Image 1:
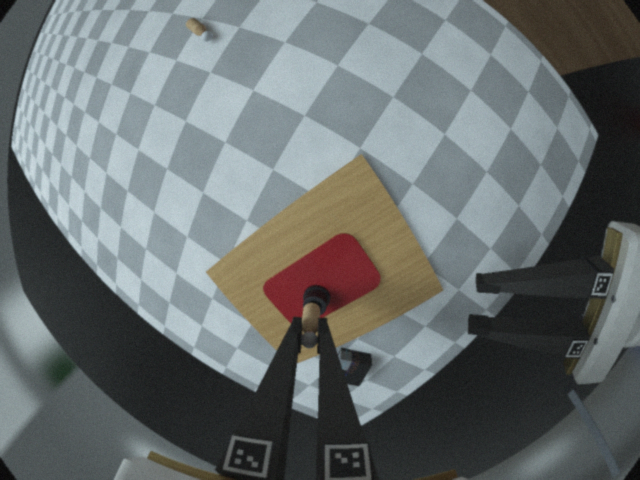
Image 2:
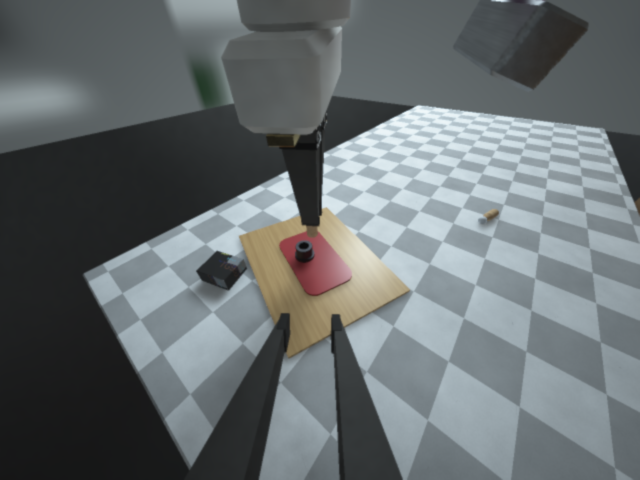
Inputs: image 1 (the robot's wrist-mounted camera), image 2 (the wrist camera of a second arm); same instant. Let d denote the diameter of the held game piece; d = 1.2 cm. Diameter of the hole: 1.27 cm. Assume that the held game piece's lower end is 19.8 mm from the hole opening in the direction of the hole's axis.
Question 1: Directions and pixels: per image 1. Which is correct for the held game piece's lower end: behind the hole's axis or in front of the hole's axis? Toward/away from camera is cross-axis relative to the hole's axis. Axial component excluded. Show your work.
Image 1: leading end at (311, 309), hole at (314, 306)
Image 2: leading end at (312, 234), hole at (303, 245)
Let g be the gap along the axis, d the offset away from image 1's camera, and s the offset to the right in image 1
s ≈ -1.7 mm
In image 1 it looks 2.4 mm out along the axis: 0.58 g + 0.82 d + 0.01 s = 2.4
In image 2 it looks 10.7 mm across the axis (right is positive): -0.9 d - 0.44 s = 10.7
Solving: g = 19.8 mm, d = -11.1 mm
So: In front
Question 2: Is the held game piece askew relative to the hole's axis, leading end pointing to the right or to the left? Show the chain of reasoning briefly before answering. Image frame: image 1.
Leading end at (311, 309)
30 mm back along its center line: (309, 336)
If it were straight, that would be at (305, 336)
The difference has a component of 4.3 px to the right
At about 1.59 px/mm, that's 4.3 / 1.59 = 2.7 mm
Its rear end leans asin(2.7 / 30) = 5° that way, so its leading end points to the left
So: Left
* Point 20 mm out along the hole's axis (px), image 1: (311, 321)
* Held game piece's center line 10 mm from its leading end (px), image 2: (311, 227)
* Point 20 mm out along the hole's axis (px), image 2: (302, 232)
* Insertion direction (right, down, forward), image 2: [0.02, 0.74, 0.67]
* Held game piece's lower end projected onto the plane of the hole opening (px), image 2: (313, 246)
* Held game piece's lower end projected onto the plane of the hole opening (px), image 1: (315, 295)
